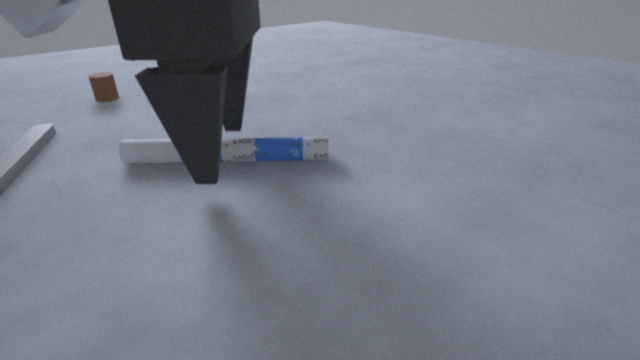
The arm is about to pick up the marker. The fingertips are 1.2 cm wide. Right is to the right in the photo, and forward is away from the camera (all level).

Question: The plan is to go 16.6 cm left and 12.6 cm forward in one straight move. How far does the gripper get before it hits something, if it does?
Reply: About 5.7 cm
